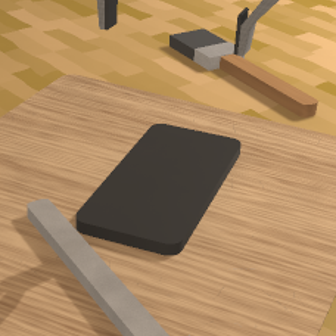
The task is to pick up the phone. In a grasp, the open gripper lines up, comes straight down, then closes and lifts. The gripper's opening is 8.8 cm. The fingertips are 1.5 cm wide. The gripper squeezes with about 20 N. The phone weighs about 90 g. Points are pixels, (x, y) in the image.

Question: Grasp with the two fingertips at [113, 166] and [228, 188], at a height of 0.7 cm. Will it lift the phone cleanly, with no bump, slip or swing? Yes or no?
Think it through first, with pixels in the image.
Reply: Way in: clear.
The fingers overlap it by 0.3 cm from their tips.
Width at the pads: 7.6 cm
Once gripped, the pads press on it head-on.
Weight: about 90 g
Center of mass: [164, 181], 0.4 cm horizontally from the middle of where it's gripped
The pads can hold that.
Answer: Yes
